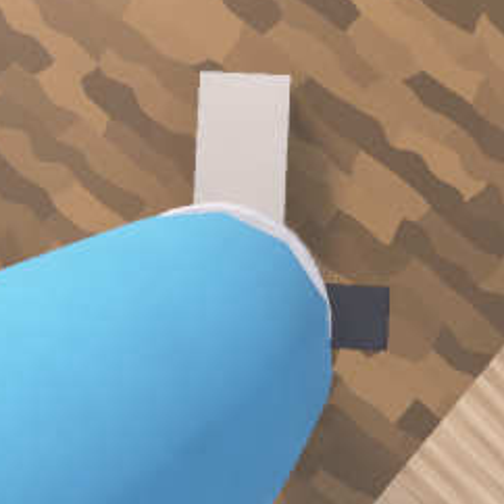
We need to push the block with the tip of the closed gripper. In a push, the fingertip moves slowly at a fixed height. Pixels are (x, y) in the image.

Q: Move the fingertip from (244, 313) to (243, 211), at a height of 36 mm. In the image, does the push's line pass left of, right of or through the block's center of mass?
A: Through it

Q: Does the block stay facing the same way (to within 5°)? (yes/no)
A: yes
